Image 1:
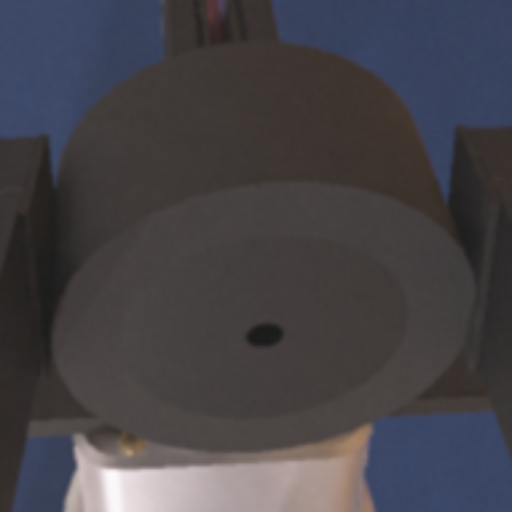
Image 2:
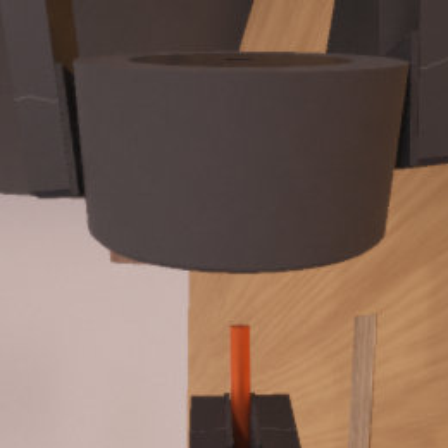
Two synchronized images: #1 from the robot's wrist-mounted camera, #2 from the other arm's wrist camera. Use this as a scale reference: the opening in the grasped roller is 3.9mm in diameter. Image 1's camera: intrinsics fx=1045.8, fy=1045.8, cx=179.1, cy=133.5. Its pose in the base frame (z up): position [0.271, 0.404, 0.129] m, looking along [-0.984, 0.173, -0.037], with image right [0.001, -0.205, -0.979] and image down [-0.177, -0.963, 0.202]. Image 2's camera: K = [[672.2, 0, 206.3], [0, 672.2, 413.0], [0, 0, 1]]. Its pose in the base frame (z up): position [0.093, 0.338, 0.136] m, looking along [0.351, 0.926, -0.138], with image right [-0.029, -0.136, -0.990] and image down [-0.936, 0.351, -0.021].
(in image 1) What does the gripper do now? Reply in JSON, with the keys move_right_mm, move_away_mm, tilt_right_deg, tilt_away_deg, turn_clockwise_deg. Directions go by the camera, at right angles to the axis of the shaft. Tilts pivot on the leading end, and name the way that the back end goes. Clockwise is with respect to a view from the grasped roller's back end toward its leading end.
{"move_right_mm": 0.7, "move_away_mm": -0.9, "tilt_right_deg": 0, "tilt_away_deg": -13, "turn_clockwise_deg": 0}

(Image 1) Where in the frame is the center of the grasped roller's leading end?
(239, 185)

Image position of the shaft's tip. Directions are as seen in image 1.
(232, 118)

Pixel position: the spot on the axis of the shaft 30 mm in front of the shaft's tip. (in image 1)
(258, 255)

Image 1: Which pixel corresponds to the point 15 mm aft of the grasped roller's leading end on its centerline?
(256, 285)

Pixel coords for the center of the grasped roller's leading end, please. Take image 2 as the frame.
(235, 227)

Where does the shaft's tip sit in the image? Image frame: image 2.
(239, 326)

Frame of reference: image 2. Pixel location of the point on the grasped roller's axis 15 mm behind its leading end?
(238, 114)

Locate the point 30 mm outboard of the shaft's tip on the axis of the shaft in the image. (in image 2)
(238, 112)

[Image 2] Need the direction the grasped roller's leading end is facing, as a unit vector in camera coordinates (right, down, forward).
[0.00, 0.86, 0.51]

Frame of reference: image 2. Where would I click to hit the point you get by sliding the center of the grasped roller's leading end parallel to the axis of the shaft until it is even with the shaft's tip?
(236, 327)

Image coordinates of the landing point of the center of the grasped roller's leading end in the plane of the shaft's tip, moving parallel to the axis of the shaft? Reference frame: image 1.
(228, 126)
